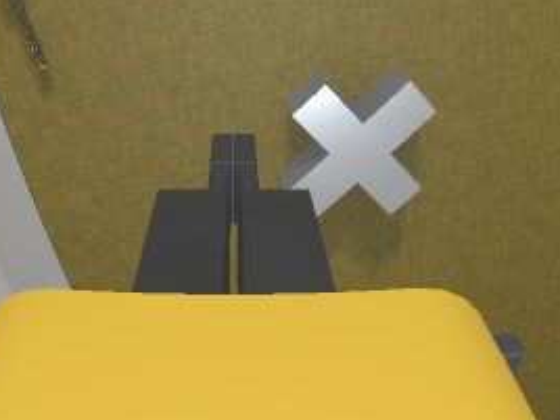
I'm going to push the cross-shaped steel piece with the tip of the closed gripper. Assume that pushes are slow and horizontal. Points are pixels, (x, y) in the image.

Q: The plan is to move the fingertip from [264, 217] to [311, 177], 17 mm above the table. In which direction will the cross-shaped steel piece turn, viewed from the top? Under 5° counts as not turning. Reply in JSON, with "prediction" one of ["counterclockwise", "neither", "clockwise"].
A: {"prediction": "neither"}
